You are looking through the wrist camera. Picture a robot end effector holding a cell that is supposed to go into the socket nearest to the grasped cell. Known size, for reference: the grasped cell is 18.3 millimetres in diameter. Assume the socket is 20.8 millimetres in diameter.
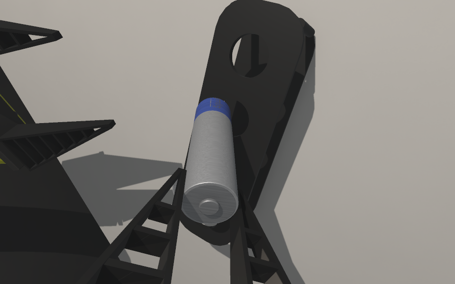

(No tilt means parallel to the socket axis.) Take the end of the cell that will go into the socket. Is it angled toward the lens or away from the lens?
Away from the lens

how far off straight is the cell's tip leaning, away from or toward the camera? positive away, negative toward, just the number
+20°

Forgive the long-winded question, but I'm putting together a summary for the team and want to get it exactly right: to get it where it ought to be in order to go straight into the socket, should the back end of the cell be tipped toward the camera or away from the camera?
Away

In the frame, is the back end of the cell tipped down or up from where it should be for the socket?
down

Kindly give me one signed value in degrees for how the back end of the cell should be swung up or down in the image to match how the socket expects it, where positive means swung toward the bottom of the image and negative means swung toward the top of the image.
-25°

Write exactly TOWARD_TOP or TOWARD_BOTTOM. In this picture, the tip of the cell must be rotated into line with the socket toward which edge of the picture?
TOWARD_BOTTOM

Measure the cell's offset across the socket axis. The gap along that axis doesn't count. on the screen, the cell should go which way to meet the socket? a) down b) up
a

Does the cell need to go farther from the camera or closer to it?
Closer to the camera, by 5.4 mm.

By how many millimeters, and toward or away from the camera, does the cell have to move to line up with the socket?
5.4 mm toward the camera.
